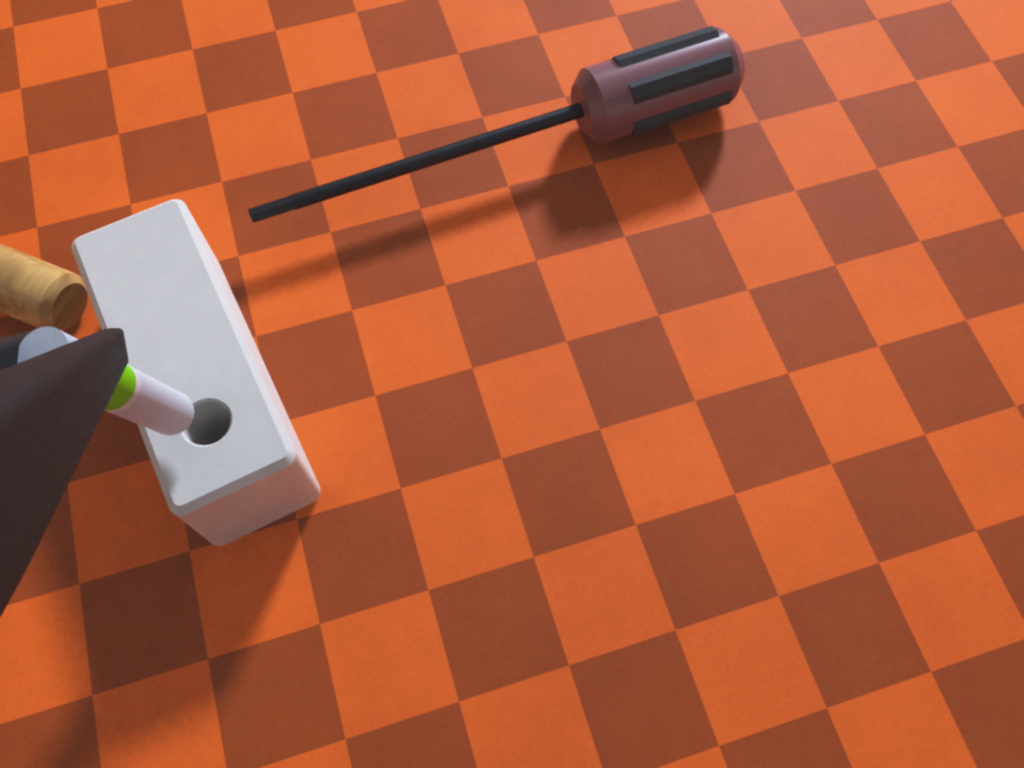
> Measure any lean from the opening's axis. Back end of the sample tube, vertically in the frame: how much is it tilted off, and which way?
8°, down

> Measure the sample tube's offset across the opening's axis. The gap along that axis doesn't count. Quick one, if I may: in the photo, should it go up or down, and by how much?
Up, 0.9 mm

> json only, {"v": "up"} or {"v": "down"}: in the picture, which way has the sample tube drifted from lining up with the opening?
{"v": "down"}

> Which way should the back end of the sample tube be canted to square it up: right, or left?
It should be canted right.

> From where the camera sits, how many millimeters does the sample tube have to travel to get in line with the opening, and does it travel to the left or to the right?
3.6 mm, to the right
